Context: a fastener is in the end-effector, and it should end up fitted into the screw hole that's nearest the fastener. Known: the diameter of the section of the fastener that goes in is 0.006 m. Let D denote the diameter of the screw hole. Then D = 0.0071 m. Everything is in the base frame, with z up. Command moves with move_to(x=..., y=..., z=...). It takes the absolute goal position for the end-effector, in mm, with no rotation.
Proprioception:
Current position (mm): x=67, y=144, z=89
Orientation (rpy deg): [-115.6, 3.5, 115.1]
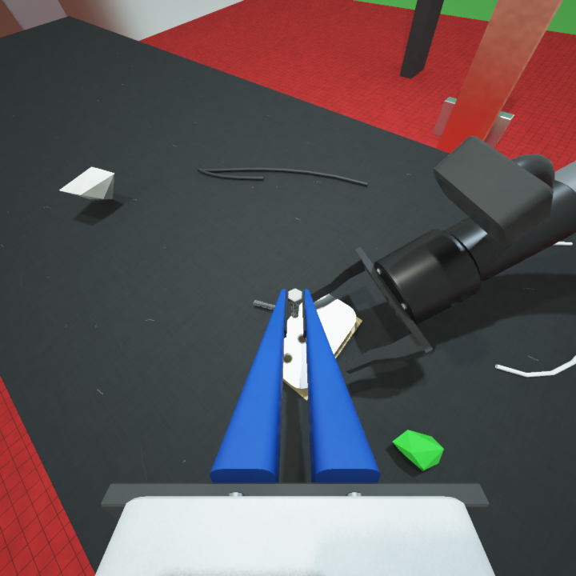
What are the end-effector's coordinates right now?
x=67, y=144, z=89

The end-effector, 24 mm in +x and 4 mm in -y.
move_to(x=91, y=140, z=89)
